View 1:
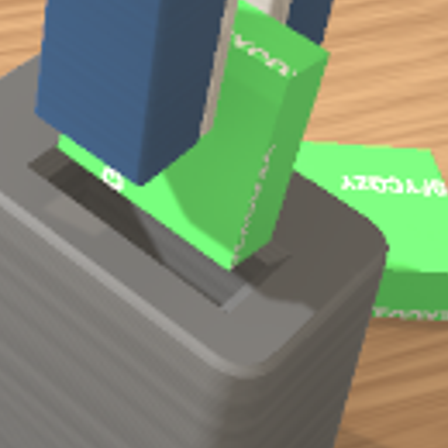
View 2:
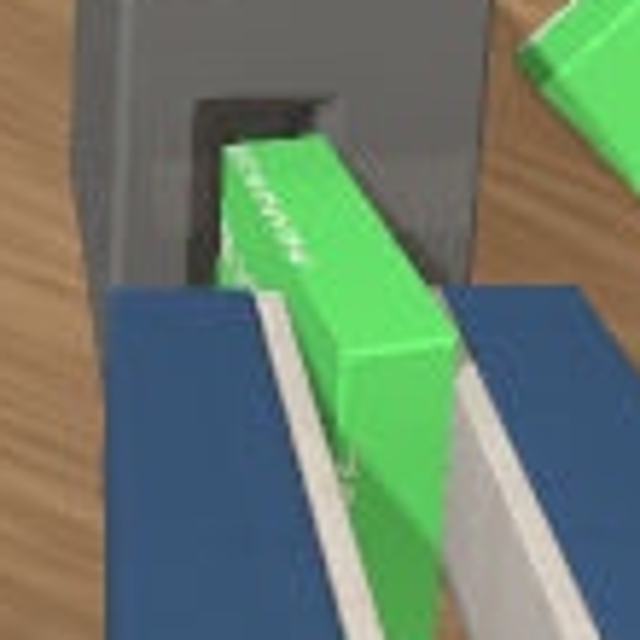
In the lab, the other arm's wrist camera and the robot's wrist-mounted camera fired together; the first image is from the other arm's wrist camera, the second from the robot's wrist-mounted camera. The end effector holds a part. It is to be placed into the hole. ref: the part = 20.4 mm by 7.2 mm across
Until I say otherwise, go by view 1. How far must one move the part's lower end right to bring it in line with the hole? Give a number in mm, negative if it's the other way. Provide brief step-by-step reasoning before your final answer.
Leading end at (160, 195), hole at (157, 208)
Gap along the axis ≈ 1.8 mm
Pushed straight in, it lands at (157, 210)
Its miss has a component of 0.7 px right
Scale that way ≈ 10.63 px/mm
Offset = 0.7 / 10.63 = 0.1 mm
Answer: -0.1
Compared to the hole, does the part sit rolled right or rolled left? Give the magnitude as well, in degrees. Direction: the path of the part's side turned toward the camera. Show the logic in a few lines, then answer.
Across its leading end, its midline runs from (79, 137) to (248, 257)
Matched to the hole, that would run from (79, 137) to (248, 257)
So it's rolled about 0°
Answer: 0°
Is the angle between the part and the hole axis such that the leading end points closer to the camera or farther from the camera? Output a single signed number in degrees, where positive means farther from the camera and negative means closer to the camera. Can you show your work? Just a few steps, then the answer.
If it were straight, the part would be seen about 49° from end-on
It's seen about 55° from end-on
Its rear end leans 55 - 49 = 6° farther from the camera, so its leading end points closer to the camera
Answer: -6
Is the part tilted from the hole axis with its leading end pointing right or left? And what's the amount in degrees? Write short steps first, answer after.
Leading end at (160, 195)
10 mm back along its center line: (187, 107)
If it were straight, that would be at (178, 112)
The difference has a component of 7.2 px right
At about 10.9 px/mm, that's 7.2 / 10.9 = 0.7 mm
Its rear end leans asin(0.7 / 10) = 4° that way, so its leading end points left
Answer: 4° left
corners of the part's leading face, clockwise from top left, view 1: (56, 149), (100, 125), (269, 243), (227, 273)
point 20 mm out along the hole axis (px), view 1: (193, 40)
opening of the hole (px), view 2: (262, 251)
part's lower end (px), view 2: (265, 269)
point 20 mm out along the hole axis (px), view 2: (333, 465)
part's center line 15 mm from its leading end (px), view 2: (348, 426)
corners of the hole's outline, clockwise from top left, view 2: (215, 118), (323, 116), (307, 379), (202, 383)
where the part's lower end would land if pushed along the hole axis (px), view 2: (260, 253)
